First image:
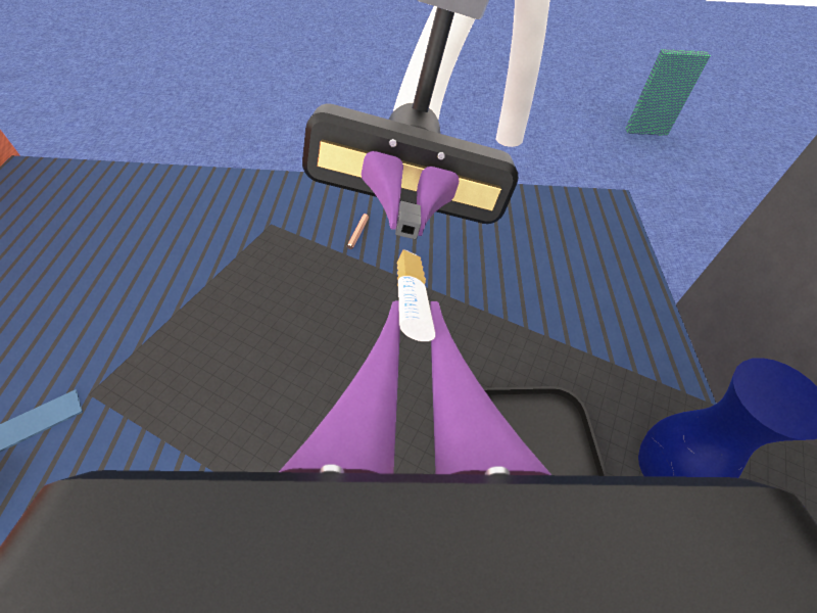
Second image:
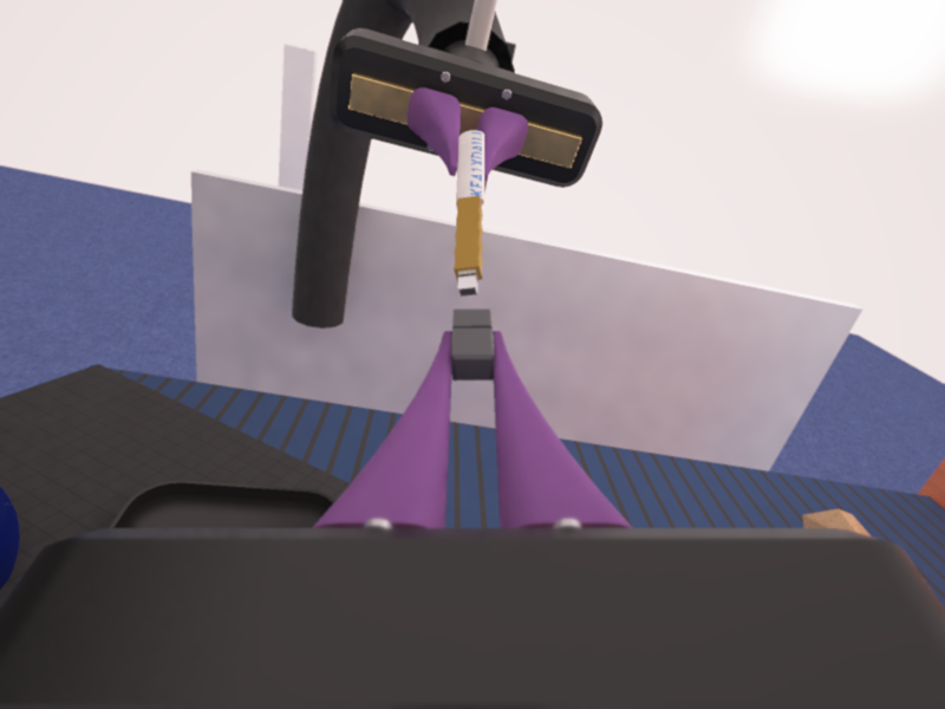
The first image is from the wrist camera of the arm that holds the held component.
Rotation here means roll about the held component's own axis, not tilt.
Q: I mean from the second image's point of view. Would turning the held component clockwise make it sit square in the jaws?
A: yes
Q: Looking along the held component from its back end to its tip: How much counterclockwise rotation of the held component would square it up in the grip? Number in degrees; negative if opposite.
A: 25.0
